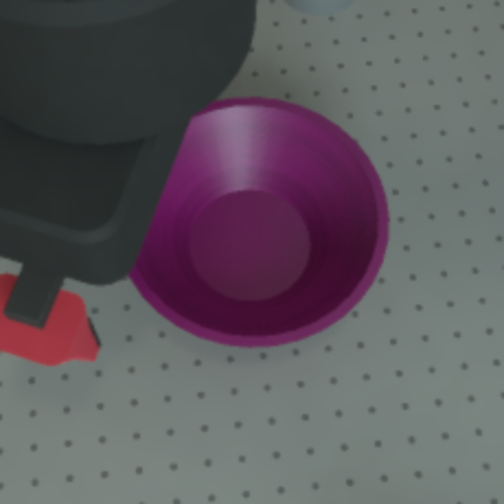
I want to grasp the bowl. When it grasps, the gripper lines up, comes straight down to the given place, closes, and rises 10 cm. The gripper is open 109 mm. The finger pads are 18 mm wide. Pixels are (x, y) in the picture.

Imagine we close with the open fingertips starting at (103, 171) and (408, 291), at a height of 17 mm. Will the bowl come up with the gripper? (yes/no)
yes
